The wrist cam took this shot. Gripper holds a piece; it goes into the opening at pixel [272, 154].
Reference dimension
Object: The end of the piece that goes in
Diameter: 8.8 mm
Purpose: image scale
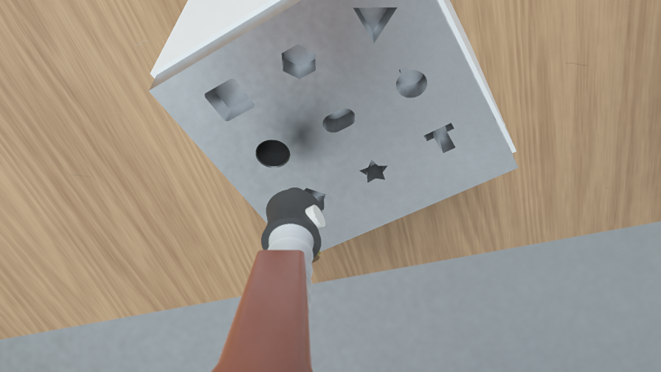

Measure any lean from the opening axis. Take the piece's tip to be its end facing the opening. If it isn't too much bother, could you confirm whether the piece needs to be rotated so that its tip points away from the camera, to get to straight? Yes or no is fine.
No

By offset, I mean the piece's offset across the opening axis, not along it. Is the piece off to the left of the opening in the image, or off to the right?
It's off to the right.

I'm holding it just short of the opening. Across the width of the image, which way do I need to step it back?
To the left.

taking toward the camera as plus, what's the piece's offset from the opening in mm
-6.6 mm
